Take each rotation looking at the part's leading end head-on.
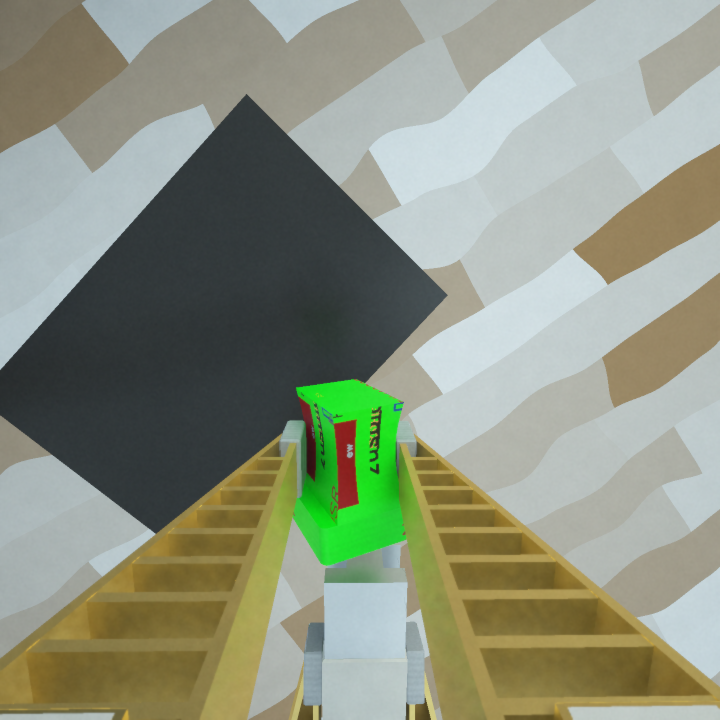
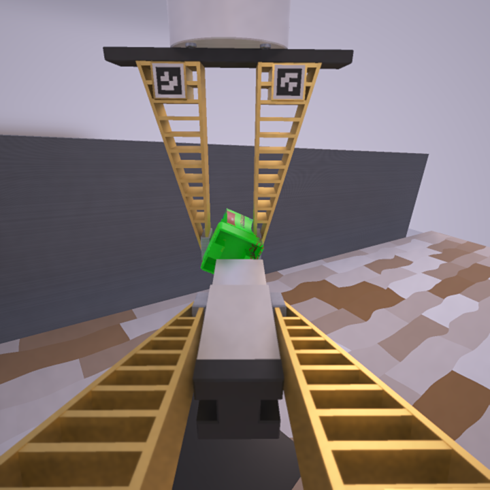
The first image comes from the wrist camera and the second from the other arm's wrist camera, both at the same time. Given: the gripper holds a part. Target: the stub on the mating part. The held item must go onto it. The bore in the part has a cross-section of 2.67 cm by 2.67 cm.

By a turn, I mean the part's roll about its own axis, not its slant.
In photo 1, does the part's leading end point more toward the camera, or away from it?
Away

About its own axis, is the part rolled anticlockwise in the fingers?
No

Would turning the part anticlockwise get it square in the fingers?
Yes

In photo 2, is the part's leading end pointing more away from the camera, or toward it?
Toward
